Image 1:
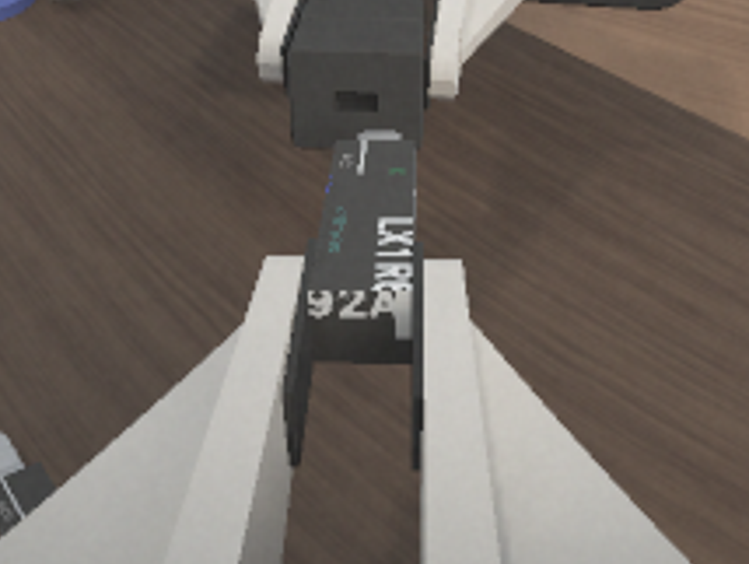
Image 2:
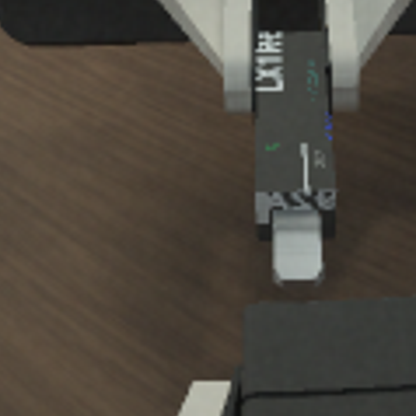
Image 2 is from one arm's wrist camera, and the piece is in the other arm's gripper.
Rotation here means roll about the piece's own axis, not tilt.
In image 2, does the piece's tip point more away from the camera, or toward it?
toward
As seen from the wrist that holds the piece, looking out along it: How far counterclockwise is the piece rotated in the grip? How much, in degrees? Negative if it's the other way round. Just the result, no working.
+1
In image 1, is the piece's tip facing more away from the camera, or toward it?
away
